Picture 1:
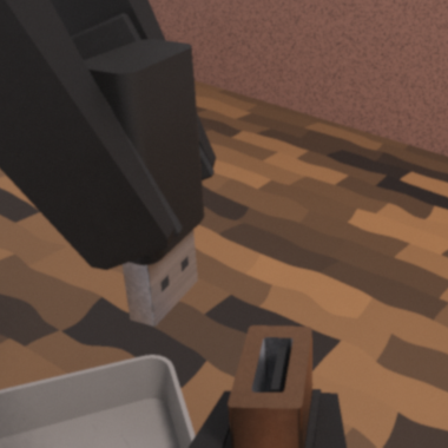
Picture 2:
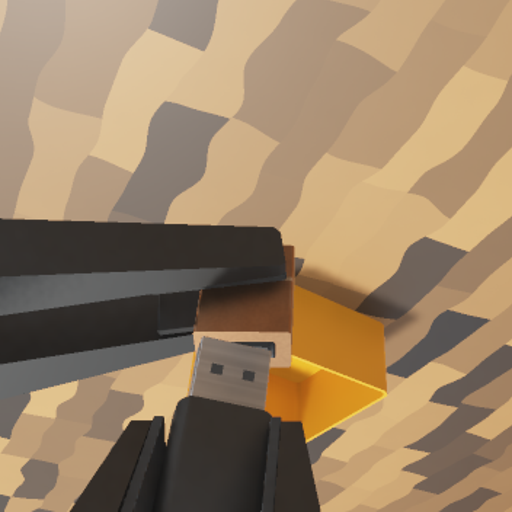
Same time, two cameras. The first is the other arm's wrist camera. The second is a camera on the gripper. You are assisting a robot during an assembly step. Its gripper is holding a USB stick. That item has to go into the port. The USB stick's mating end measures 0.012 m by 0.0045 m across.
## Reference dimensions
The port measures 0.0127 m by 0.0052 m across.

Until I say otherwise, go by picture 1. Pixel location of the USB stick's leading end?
(165, 299)

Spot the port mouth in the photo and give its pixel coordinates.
(273, 363)

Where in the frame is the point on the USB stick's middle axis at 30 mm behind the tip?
(145, 124)

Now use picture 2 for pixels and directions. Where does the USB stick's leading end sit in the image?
(234, 349)

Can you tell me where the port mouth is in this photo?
(243, 349)

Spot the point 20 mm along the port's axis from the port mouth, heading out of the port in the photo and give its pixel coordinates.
(233, 445)

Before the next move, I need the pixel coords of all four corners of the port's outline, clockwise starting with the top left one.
(209, 341), (275, 341), (275, 358), (211, 357)

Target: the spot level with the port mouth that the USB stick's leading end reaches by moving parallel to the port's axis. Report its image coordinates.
(240, 294)

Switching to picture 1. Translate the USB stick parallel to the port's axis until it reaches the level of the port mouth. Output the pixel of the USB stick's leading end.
(173, 359)

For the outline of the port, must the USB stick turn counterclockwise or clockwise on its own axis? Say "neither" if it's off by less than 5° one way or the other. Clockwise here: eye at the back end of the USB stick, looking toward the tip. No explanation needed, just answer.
counterclockwise

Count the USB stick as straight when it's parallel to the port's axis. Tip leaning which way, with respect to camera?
Away from the camera.

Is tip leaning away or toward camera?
away

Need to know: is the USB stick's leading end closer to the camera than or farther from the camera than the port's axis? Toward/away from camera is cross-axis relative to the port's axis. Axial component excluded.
farther

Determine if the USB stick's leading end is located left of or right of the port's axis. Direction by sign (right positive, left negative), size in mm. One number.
-16

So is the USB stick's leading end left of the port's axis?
yes

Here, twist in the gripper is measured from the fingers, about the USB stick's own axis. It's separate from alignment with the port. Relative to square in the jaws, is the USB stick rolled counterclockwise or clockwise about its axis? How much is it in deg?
clockwise, 17°

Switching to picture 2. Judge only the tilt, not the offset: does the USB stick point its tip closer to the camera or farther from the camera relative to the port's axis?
closer

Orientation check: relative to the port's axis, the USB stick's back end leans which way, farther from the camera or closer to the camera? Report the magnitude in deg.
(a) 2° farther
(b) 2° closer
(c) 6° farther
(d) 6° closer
a
